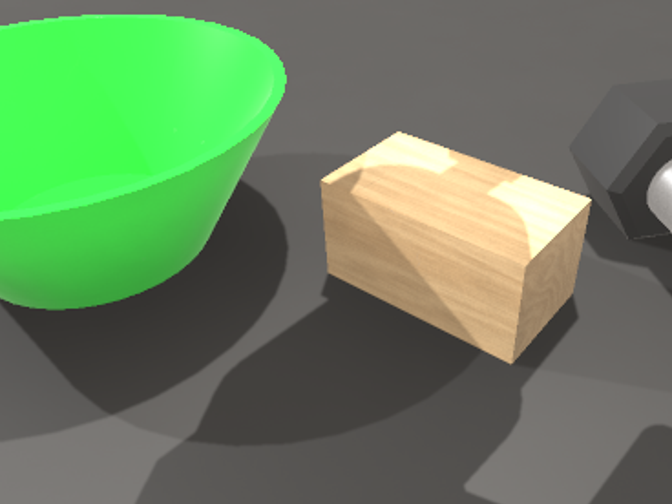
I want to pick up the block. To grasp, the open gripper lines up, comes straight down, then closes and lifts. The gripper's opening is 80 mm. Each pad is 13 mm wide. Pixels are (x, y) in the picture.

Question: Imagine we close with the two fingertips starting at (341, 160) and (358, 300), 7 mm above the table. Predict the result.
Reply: It slips out as the fingers close.
